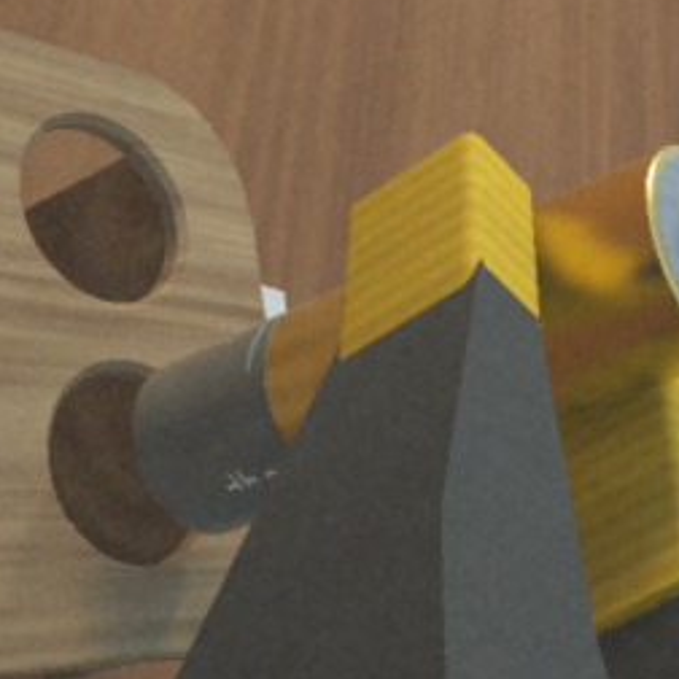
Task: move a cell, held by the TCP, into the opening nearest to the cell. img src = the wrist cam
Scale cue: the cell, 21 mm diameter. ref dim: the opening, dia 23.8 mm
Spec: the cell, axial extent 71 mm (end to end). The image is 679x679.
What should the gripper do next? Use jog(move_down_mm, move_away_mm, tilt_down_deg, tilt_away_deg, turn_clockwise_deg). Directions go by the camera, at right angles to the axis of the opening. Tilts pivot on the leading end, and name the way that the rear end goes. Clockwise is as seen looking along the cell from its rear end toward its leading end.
jog(-0.8, -0.9, 0, 0, 0)
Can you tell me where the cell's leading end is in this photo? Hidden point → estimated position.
[203, 446]
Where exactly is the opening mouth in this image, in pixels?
[138, 464]
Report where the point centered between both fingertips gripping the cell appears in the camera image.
[535, 296]
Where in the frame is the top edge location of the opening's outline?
[102, 370]
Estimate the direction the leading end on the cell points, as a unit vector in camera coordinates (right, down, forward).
[-0.81, 0.32, 0.48]
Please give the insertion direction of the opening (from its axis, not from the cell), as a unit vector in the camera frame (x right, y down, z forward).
[-0.81, 0.32, 0.48]
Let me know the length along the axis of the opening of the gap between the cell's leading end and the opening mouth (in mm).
9.8
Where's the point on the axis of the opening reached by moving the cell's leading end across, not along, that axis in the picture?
[195, 442]
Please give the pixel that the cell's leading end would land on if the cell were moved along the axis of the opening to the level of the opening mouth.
[146, 467]
